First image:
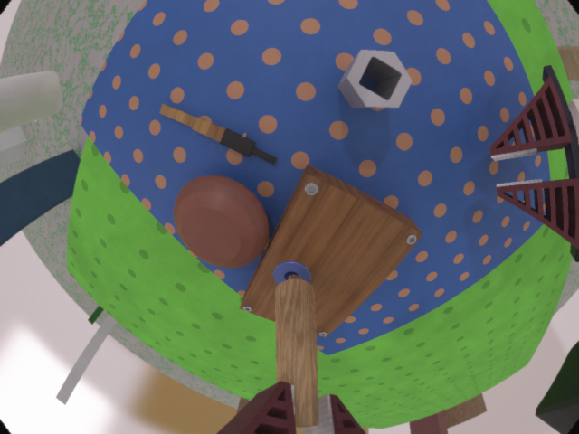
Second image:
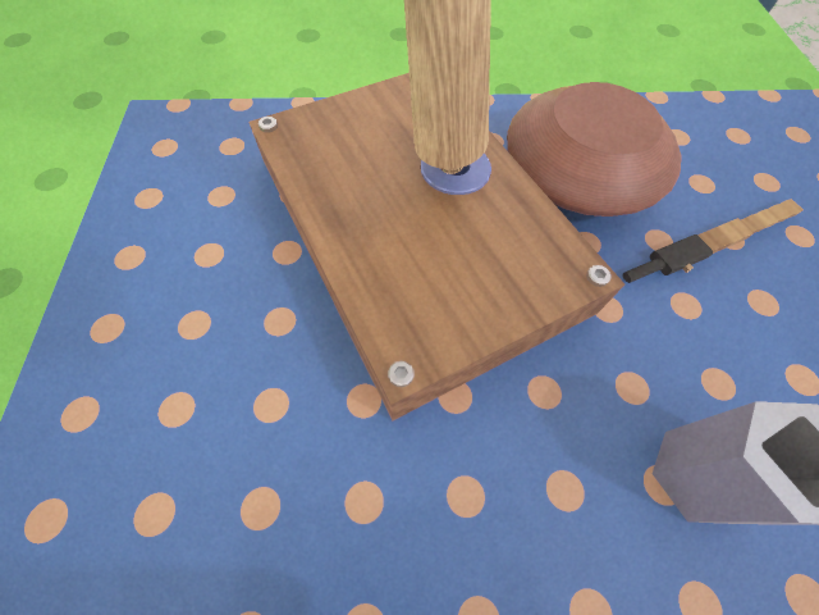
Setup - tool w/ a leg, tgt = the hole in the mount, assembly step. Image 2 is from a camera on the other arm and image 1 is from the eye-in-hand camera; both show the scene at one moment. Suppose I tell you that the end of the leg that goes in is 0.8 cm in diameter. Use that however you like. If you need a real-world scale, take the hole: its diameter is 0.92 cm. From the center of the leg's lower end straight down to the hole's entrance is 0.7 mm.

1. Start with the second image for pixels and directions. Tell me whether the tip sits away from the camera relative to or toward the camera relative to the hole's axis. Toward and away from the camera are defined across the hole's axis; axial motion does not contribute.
toward
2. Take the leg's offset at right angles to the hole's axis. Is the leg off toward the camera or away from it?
toward
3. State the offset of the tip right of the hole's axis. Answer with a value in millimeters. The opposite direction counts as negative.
-1.4
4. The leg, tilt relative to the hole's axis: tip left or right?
right
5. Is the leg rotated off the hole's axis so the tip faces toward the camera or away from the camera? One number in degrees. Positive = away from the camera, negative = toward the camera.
3
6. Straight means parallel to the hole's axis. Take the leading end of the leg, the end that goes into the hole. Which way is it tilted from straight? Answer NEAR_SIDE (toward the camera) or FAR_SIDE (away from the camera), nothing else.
FAR_SIDE
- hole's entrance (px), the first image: x=291, y=277
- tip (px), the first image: x=294, y=278
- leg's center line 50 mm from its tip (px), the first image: x=296, y=357
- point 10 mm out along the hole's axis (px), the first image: x=290, y=289
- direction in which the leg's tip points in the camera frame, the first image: [-0.01, -0.54, 0.84]
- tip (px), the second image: x=451, y=165
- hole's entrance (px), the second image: x=456, y=165
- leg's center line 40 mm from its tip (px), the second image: x=448, y=40
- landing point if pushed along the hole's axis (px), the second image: x=451, y=167
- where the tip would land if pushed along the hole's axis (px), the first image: x=294, y=278
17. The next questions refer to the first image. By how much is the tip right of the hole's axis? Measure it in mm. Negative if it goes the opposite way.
1.7
